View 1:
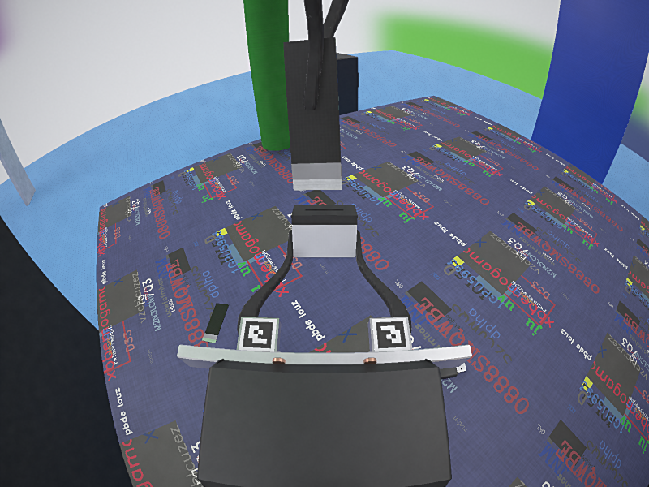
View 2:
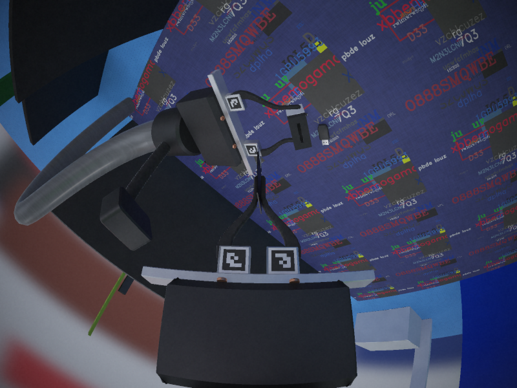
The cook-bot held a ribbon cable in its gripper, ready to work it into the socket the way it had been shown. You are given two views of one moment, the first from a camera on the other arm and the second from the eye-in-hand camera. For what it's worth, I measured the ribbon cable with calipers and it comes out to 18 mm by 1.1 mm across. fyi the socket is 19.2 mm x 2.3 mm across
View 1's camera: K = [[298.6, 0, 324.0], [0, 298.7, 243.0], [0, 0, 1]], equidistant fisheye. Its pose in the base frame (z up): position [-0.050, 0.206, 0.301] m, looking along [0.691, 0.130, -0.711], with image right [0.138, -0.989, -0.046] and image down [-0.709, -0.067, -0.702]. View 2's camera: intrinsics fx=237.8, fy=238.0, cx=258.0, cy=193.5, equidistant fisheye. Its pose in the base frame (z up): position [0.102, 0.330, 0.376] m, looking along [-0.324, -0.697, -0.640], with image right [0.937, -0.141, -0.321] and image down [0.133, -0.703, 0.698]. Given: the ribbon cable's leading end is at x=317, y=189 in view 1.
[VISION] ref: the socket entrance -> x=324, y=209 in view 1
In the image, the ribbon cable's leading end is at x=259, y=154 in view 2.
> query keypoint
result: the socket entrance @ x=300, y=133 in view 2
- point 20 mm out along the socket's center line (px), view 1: x=324, y=170
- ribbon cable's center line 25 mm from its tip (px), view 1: x=313, y=121
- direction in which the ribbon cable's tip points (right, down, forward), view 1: [0.05, 0.90, 0.44]
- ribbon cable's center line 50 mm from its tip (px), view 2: x=259, y=198
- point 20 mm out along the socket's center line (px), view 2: x=303, y=146
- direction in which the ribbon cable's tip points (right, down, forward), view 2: [0.00, -0.67, 0.75]
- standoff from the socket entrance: 21.2 mm
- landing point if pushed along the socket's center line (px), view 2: x=259, y=140
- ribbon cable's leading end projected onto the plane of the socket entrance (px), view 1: x=318, y=240

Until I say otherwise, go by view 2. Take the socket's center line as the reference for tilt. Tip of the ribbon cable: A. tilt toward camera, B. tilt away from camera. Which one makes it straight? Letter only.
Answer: A

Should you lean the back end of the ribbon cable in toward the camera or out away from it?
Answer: away

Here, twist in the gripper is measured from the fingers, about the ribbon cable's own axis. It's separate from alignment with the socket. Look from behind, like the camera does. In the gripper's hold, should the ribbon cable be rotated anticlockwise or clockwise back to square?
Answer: It should be rotated clockwise by 8 degrees.

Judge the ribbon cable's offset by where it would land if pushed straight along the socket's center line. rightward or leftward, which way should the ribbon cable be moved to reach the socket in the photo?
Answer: rightward

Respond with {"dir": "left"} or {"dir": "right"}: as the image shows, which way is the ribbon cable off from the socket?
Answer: {"dir": "left"}

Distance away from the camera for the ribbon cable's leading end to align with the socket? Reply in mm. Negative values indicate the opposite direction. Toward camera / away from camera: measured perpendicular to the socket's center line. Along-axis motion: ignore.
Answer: -2.1

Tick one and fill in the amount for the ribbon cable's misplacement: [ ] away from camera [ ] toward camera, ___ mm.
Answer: Away from camera, 2.1 mm

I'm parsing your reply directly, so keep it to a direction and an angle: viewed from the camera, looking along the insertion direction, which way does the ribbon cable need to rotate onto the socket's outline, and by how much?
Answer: counterclockwise 8°

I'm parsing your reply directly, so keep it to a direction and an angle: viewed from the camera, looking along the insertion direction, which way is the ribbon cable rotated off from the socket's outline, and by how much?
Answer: clockwise 8°
